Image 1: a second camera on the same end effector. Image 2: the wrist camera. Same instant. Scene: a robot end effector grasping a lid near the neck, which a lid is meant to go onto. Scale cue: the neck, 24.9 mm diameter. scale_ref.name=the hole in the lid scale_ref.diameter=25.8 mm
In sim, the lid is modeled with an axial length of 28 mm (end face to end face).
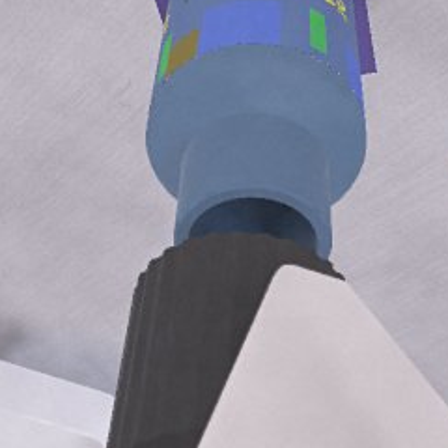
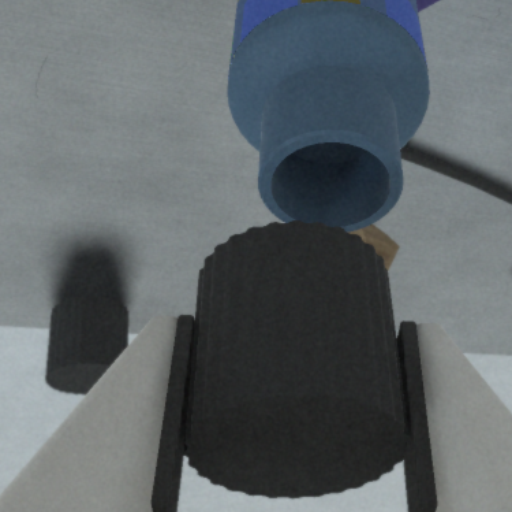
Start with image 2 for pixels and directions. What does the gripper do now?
Shift the lid 6.1 mm right and 3.2 mm towards the camera. Then push it straight on.
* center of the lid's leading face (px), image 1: [243, 306]
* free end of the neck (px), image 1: [252, 245]
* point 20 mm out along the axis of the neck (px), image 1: [249, 347]
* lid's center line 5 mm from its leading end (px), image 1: [241, 336]
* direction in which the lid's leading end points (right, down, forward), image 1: [0.02, -0.72, 0.70]
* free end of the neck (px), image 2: [330, 187]
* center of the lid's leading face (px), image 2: [293, 284]
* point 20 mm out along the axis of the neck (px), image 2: [333, 279]
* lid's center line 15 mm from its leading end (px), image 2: [295, 367]
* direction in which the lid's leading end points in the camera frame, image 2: [-0.05, -0.73, 0.69]
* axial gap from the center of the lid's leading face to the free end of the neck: 18.4 mm
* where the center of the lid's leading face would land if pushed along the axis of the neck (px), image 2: [295, 200]
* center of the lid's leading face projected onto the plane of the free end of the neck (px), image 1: [247, 213]
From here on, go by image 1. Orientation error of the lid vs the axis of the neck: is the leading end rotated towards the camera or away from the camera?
towards
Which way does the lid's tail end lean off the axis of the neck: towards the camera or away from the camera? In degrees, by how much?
1.7° away
